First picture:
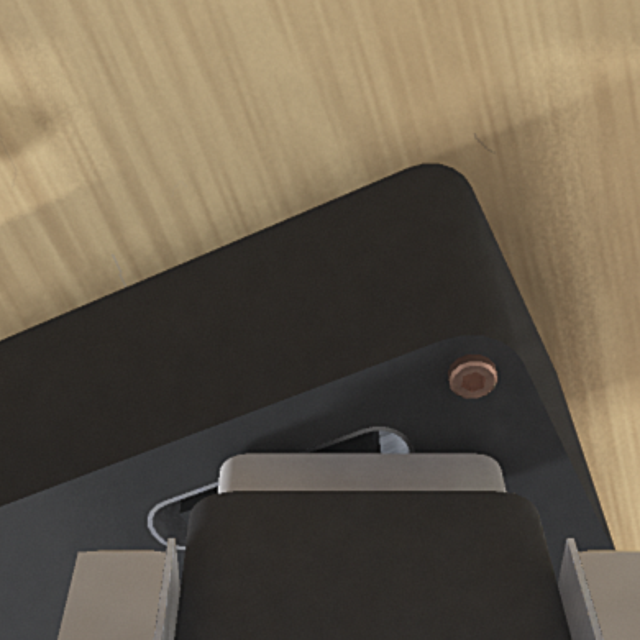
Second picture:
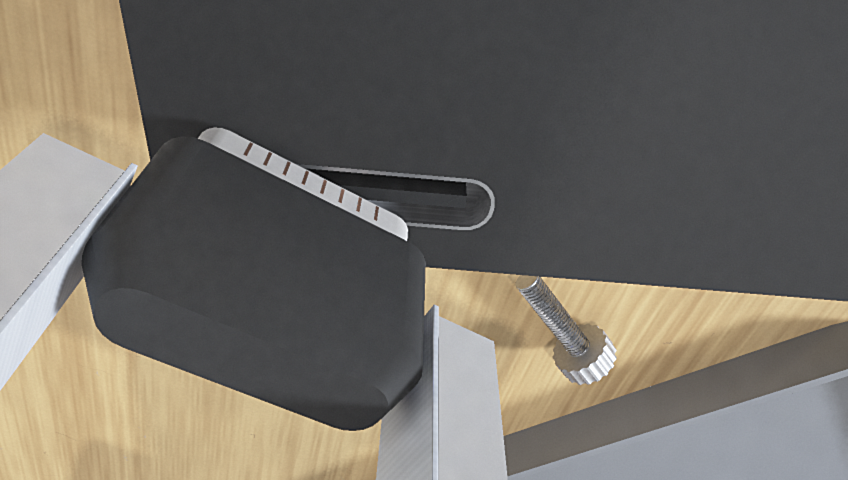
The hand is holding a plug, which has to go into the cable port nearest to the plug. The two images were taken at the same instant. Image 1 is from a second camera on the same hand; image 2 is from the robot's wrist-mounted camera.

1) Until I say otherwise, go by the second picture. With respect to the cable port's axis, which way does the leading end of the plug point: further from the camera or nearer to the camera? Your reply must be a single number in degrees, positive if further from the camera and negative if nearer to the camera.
0
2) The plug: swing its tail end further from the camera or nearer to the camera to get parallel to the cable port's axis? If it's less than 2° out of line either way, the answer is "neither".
neither
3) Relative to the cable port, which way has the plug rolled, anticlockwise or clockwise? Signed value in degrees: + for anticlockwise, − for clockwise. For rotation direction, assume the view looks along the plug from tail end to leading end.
-26
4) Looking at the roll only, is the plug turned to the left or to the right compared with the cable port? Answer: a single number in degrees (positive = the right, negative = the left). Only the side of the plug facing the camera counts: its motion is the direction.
26
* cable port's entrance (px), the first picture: x=278, y=490
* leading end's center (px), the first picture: x=360, y=475
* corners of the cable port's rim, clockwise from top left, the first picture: x=142, y=512, x=392, y=422, x=419, y=467, x=174, y=553
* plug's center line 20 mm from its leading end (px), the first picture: x=370, y=623
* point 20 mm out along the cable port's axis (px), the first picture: x=274, y=637
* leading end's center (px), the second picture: x=306, y=192
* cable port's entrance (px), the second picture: x=378, y=197
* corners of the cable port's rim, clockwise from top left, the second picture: x=264, y=164, x=493, y=184, x=485, y=228, x=267, y=210
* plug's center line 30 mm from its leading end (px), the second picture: x=255, y=345
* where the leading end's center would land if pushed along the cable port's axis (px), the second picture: x=308, y=187
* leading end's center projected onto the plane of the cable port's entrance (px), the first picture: x=359, y=466
